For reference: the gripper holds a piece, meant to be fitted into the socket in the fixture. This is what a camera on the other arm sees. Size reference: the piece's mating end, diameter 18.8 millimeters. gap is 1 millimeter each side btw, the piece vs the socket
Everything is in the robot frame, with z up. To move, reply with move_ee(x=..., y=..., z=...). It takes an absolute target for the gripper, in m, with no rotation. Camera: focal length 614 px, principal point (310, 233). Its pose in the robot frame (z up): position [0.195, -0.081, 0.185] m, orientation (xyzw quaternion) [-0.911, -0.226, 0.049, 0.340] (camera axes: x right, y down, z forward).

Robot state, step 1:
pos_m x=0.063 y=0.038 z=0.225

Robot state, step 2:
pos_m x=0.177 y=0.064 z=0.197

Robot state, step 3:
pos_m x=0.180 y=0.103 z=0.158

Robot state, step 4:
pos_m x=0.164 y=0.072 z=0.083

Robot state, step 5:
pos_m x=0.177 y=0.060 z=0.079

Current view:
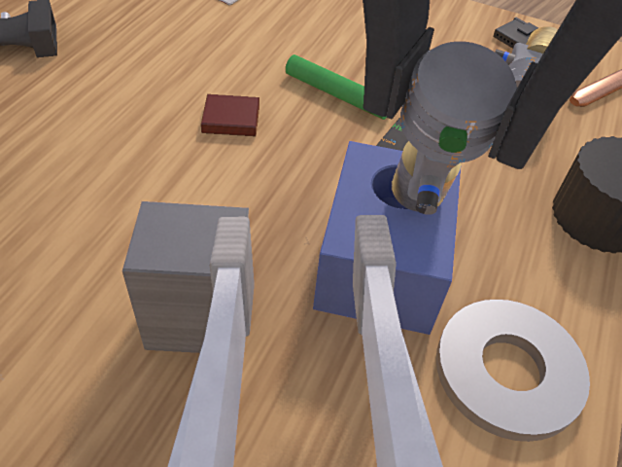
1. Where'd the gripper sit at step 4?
x=0.164 y=0.072 z=0.083
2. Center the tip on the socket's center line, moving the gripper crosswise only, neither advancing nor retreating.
move_ee(x=0.171, y=0.062, z=0.079)
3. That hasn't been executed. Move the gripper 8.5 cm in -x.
move_ee(x=0.092, y=0.060, z=0.079)
